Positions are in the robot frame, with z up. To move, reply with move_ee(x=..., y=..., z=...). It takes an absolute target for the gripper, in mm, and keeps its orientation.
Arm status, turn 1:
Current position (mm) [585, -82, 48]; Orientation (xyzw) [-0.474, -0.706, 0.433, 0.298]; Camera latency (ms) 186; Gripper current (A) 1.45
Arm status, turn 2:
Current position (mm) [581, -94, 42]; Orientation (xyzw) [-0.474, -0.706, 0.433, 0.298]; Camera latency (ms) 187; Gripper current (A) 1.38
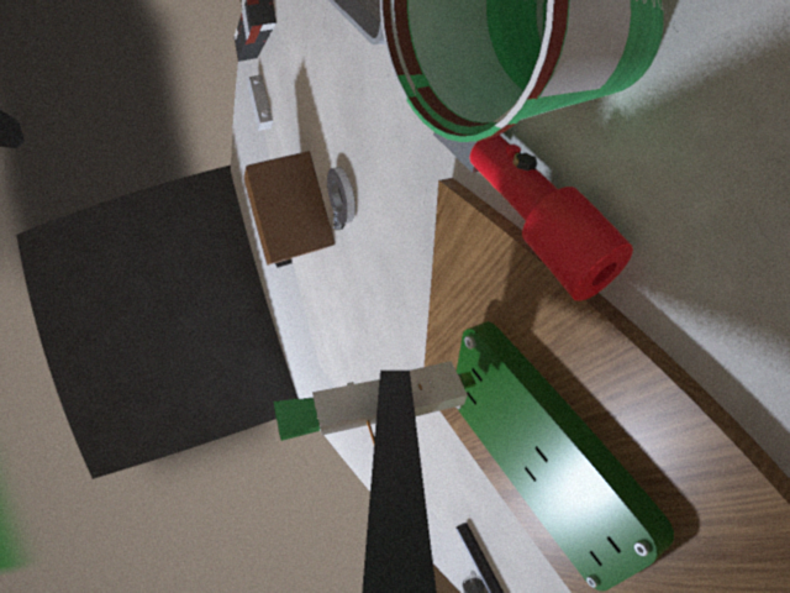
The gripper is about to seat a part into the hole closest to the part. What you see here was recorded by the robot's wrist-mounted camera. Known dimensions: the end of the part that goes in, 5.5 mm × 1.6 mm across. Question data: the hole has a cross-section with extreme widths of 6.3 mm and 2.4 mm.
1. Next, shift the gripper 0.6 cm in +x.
move_ee(x=587, y=-94, z=42)

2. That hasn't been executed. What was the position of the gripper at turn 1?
[585, -82, 48]
